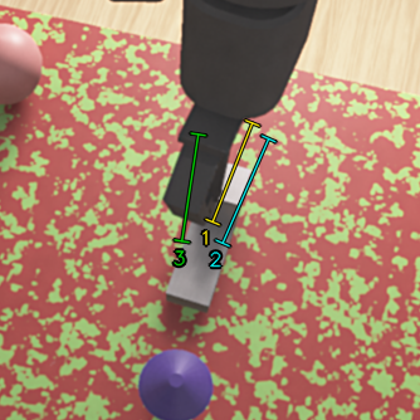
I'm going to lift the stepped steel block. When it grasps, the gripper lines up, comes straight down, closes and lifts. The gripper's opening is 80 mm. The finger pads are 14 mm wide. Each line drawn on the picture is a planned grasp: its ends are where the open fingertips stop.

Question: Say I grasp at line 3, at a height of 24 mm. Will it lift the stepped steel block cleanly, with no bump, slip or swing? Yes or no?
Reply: No
